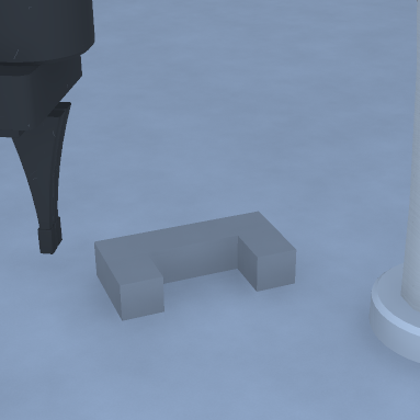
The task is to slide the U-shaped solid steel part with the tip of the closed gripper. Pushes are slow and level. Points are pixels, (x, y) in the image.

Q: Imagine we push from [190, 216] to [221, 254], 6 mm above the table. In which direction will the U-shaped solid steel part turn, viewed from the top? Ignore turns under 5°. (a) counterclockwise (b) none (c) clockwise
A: c
